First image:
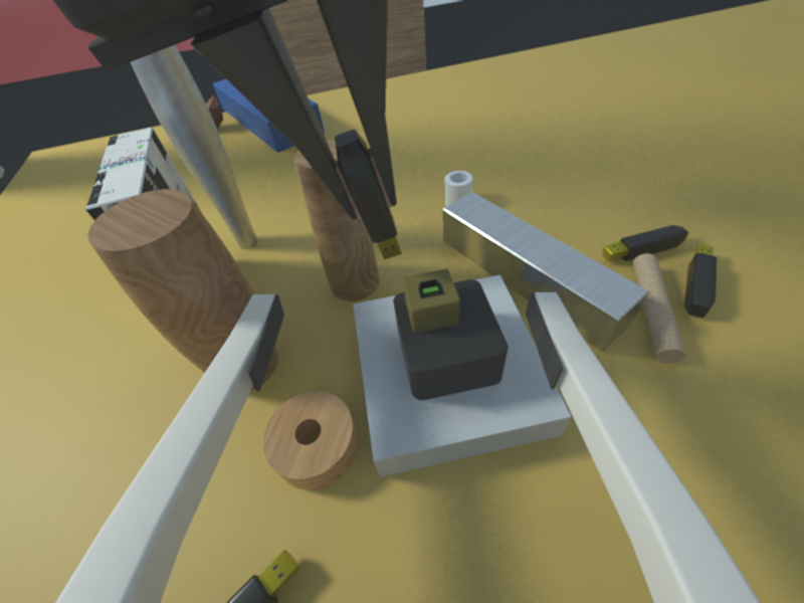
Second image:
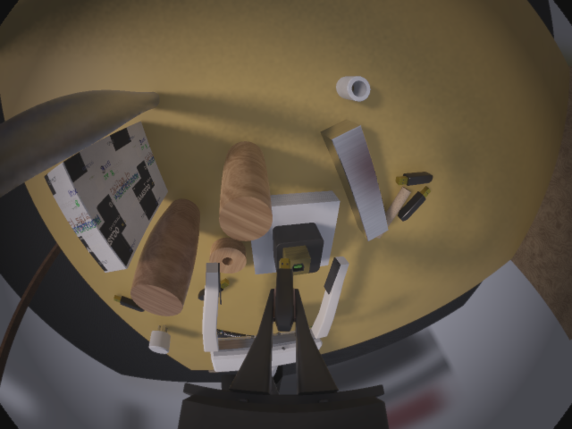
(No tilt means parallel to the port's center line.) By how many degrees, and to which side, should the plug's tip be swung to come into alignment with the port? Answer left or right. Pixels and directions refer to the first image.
10 degrees, left
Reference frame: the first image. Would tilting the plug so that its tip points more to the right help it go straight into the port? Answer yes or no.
no
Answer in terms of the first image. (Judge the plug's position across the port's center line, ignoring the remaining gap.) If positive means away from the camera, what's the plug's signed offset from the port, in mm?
+16 mm
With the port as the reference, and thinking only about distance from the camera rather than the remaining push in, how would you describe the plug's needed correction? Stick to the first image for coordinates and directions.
Closer to the camera
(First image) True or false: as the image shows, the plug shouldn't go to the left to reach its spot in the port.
True
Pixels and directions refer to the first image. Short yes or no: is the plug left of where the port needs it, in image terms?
Yes
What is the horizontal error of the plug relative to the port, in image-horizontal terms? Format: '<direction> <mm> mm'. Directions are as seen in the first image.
left 15 mm
